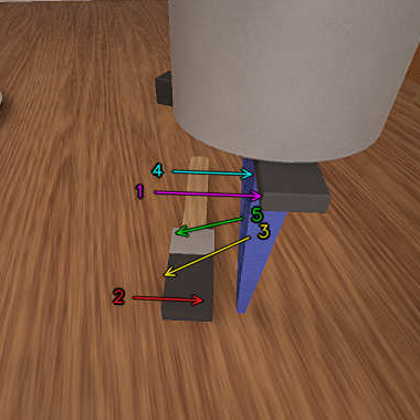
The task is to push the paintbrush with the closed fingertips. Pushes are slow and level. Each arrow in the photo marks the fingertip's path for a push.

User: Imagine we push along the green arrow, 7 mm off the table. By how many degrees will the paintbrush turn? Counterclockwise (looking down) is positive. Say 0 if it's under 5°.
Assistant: 0
